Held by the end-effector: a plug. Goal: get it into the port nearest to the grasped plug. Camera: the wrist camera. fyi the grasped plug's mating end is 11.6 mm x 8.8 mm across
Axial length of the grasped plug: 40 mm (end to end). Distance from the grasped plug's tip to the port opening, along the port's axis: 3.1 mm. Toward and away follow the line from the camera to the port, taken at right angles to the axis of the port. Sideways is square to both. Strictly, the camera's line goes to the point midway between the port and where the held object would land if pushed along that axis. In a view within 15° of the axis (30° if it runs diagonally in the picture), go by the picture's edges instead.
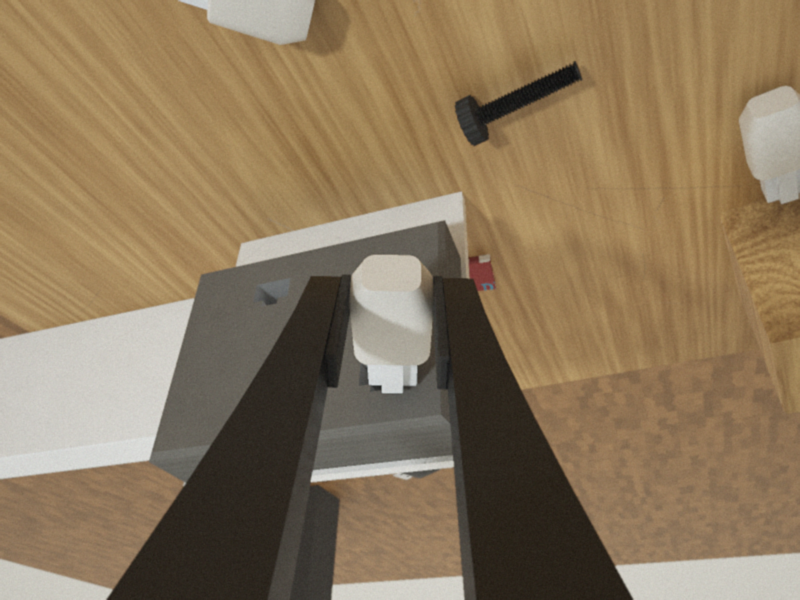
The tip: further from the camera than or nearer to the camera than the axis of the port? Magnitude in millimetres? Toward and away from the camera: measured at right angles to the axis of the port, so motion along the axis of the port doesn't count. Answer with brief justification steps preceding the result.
Tip at (393, 373), port at (380, 370)
Gap along the axis ≈ 3.1 mm
Pushed straight in, it lands at (397, 379)
Its miss has a component of 16.9 px nearer to the camera
Scale that way ≈ 3.17 px/mm
Offset = 16.9 / 3.17 = 5.3 mm
Answer: Nearer, 5.3 mm
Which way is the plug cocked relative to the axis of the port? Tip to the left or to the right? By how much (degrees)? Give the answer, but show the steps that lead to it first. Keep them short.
Tip at (393, 373)
30 mm back along its center line: (391, 302)
If it were straight, that would be at (345, 307)
The difference has a component of 40.4 px to the right
At about 4.72 px/mm, that's 40.4 / 4.72 = 8.6 mm
Its rear end leans asin(8.6 / 30) = 17° that way, so its tip points to the left
Answer: Left, 17°
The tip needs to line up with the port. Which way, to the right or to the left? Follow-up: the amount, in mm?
Left, 2.1 mm
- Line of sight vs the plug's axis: 30°
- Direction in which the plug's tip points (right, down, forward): [0.00, 0.60, 0.80]
